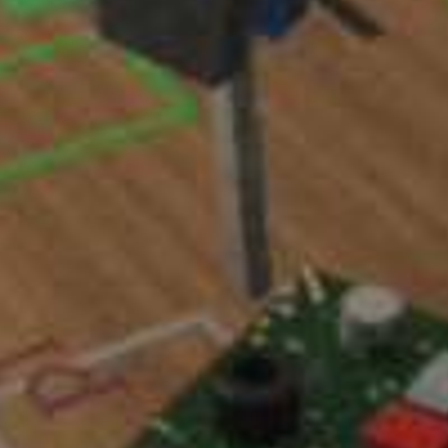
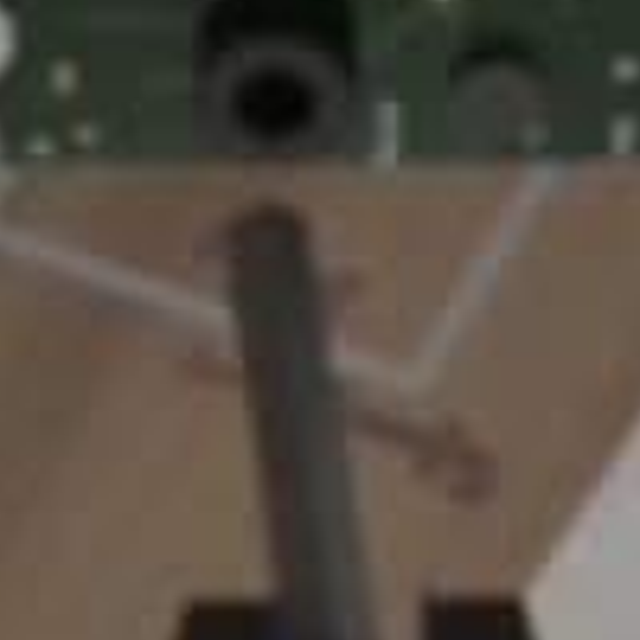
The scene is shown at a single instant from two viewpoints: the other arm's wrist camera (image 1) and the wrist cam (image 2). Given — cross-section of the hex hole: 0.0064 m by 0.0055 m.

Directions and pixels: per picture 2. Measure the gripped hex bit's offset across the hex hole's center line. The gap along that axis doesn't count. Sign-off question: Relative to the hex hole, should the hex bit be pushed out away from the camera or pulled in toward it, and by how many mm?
In toward the camera, 1 mm

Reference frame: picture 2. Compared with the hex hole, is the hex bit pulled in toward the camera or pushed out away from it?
Pushed out

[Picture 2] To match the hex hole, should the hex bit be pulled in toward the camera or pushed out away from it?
Pulled in

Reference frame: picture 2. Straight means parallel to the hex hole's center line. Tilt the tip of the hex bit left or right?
Right

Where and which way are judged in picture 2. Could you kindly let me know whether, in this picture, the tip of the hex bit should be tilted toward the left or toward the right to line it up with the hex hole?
The tip should be tilted toward the right.
